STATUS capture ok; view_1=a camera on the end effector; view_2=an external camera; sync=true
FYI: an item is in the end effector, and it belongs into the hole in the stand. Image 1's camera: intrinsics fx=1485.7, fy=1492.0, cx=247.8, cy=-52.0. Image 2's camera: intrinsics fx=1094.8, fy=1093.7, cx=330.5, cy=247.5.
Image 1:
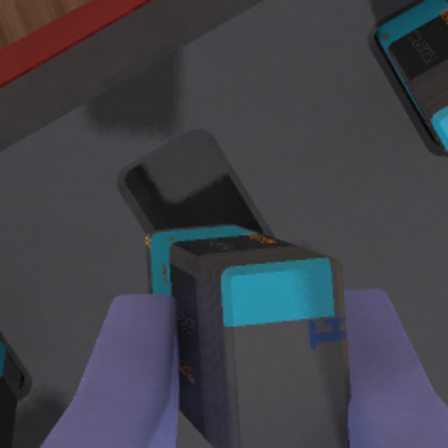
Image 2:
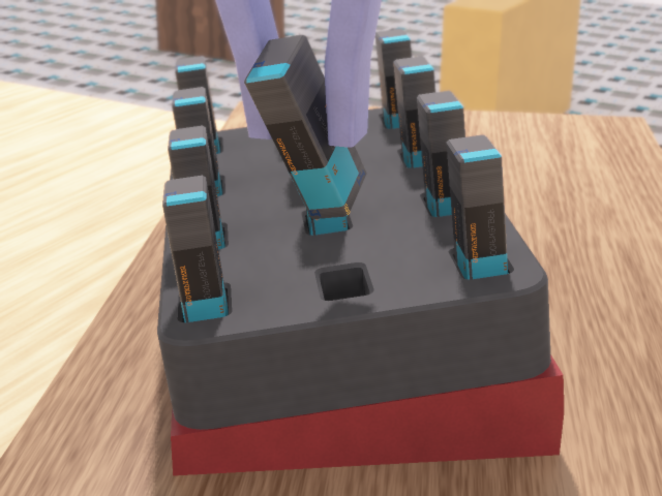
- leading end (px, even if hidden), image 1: (195, 304)
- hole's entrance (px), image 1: (197, 213)
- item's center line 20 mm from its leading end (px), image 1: (232, 328)
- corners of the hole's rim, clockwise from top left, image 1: (120, 178), (201, 131), (272, 248), (193, 293)
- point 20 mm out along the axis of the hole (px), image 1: (206, 281)
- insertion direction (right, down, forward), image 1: [-0.09, -0.22, 0.97]
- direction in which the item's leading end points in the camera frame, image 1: [-0.22, 0.11, 0.97]
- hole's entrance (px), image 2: (343, 281)
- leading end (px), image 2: (340, 197)
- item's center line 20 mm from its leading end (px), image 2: (311, 135)
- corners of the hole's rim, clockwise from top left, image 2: (317, 269), (361, 263), (370, 292), (324, 299)
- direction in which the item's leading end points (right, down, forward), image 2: [0.36, 0.73, 0.59]
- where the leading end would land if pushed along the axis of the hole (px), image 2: (350, 279)
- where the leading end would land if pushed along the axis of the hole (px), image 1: (186, 221)
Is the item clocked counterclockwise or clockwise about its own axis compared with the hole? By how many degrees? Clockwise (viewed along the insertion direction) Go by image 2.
clockwise, 29°
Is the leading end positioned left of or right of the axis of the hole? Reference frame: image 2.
right
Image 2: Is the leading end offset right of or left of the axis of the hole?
right
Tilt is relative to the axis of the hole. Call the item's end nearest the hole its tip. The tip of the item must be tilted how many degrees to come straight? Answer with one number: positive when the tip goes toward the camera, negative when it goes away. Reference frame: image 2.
+14°
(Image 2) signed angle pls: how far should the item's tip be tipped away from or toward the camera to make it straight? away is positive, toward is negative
-14°
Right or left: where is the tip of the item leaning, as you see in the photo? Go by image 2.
right
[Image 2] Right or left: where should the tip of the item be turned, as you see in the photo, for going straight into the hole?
left
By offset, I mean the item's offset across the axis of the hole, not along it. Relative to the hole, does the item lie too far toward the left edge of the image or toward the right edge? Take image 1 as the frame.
It lies too far toward the left edge.
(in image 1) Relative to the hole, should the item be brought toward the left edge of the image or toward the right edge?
It should be brought toward the right edge.
